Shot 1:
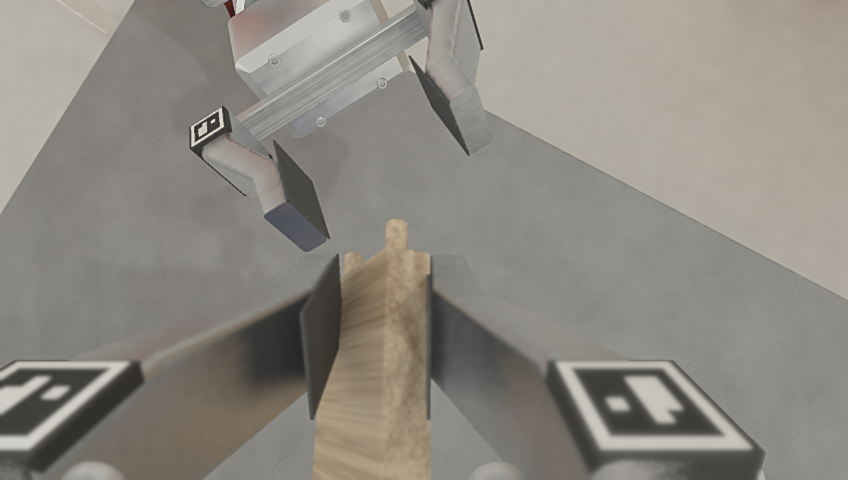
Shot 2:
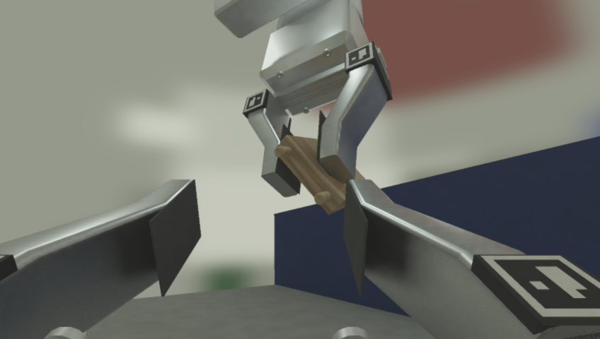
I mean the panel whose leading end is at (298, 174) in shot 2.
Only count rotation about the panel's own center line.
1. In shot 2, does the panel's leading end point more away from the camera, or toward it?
Toward
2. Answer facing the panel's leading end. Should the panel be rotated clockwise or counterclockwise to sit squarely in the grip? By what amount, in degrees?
30° clockwise
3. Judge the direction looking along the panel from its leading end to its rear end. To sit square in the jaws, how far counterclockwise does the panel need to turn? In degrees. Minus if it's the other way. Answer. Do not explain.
-30
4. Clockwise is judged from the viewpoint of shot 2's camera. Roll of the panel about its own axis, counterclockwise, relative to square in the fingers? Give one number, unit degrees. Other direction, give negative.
+30
